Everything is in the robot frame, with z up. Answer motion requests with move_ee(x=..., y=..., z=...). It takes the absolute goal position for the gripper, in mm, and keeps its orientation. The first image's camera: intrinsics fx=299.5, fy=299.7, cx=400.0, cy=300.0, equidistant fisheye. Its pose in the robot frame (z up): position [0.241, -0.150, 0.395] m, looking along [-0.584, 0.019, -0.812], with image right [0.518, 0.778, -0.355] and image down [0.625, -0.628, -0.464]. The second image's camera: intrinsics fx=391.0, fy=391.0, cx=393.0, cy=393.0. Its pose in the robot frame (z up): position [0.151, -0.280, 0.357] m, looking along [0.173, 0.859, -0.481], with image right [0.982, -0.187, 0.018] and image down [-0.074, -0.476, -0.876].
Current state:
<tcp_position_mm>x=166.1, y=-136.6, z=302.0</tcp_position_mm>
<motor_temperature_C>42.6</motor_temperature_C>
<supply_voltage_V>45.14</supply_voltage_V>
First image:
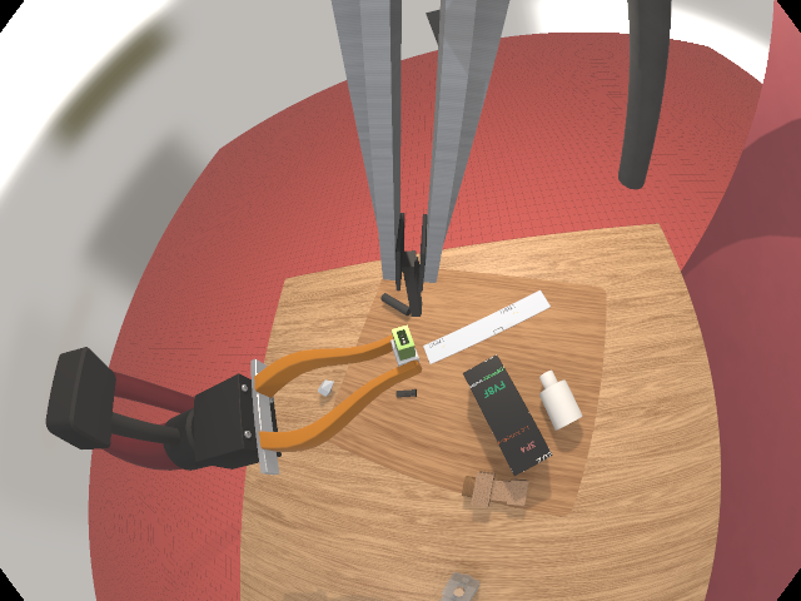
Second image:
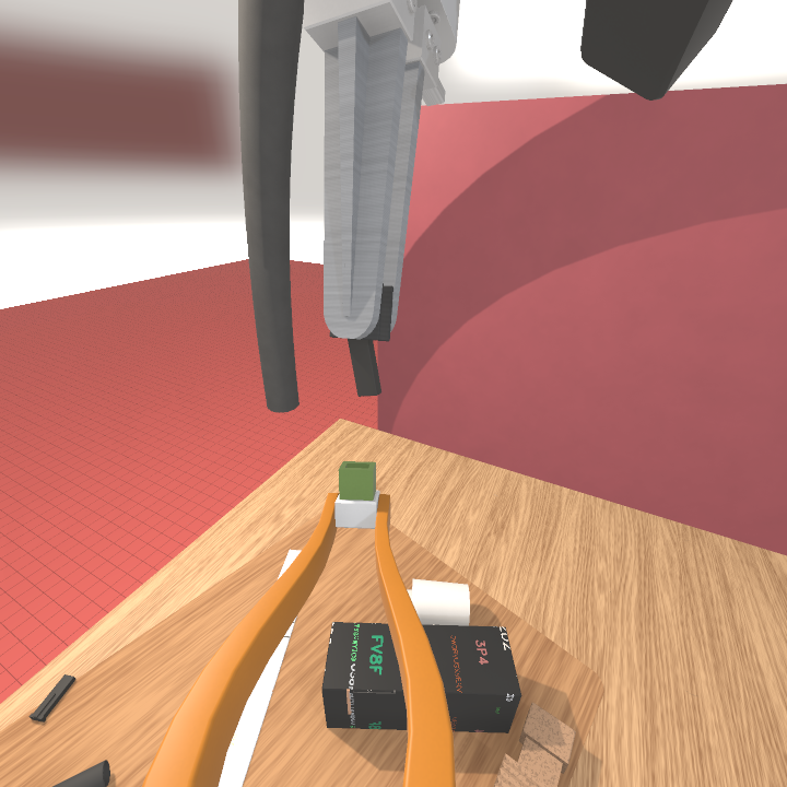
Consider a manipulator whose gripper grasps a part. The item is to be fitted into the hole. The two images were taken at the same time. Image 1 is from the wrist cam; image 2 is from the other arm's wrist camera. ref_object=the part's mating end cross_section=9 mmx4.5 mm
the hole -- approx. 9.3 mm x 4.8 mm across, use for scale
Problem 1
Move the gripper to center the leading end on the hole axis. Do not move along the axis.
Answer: move_ee(x=160.2, y=-142.3, z=304.1)
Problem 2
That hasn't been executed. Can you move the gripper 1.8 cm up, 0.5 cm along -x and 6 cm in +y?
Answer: move_ee(x=161.1, y=-76.6, z=320.0)
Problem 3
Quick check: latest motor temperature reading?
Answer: 42.6 C
